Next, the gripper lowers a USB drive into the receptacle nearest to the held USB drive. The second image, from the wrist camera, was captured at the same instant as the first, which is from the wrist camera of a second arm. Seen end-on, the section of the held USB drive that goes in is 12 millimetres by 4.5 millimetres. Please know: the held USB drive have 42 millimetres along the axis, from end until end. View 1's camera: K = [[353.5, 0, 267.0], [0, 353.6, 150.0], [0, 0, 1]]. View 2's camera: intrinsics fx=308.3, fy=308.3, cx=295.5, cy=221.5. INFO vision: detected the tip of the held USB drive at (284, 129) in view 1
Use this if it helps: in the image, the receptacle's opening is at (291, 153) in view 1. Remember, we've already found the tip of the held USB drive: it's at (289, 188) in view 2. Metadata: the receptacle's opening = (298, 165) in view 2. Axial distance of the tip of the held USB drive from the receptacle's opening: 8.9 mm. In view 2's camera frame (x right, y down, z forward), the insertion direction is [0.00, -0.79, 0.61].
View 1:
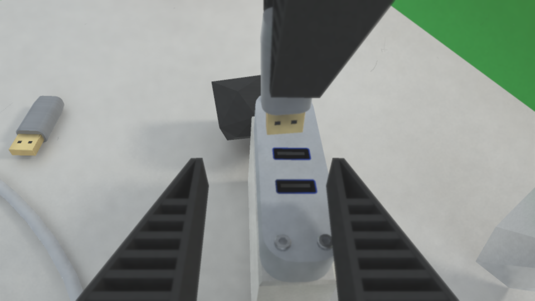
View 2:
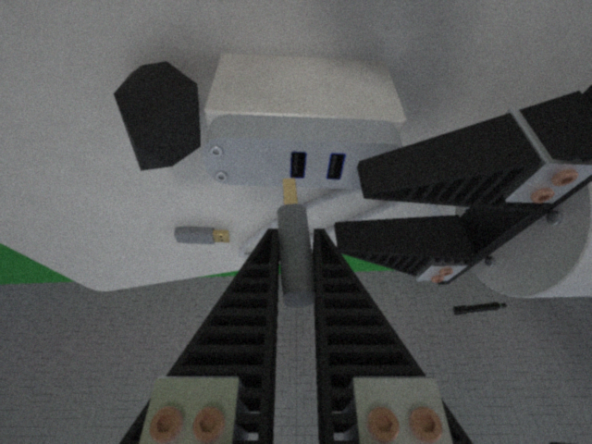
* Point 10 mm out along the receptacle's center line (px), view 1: (295, 133)
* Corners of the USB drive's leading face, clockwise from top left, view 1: (265, 125), (300, 122), (302, 132), (266, 135)
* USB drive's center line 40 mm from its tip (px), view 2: (298, 294)
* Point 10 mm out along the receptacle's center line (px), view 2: (298, 184)
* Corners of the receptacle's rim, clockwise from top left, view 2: (292, 152), (305, 152), (303, 177), (290, 177)
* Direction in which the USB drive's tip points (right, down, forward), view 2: [-0.08, -0.84, 0.54]
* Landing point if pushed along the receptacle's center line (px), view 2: (289, 171)
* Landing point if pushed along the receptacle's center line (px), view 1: (281, 147)
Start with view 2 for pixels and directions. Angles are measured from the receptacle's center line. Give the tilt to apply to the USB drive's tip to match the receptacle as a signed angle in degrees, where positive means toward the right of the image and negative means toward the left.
+5°
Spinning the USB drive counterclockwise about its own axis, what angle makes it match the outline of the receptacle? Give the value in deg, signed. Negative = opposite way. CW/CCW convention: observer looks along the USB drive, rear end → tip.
-3
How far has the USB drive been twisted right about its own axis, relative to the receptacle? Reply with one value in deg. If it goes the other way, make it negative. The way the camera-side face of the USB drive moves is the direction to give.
-3
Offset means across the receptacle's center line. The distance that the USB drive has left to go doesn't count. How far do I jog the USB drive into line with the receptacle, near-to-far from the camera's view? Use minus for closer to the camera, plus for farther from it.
-3 mm
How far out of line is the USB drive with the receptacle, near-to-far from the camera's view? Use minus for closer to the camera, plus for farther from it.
+3 mm
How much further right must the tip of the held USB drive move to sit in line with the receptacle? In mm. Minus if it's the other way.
3
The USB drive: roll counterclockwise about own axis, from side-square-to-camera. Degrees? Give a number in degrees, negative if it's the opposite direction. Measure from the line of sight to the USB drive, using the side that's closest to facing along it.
-2
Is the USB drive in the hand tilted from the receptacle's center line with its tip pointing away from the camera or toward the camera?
Toward
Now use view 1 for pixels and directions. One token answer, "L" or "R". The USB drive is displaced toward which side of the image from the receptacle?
L
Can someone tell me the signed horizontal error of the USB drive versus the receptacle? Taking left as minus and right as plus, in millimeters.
-4 mm
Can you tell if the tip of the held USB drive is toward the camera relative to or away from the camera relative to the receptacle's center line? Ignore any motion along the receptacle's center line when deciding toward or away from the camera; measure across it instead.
Away
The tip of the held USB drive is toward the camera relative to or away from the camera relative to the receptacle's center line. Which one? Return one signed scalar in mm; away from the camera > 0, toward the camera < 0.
2
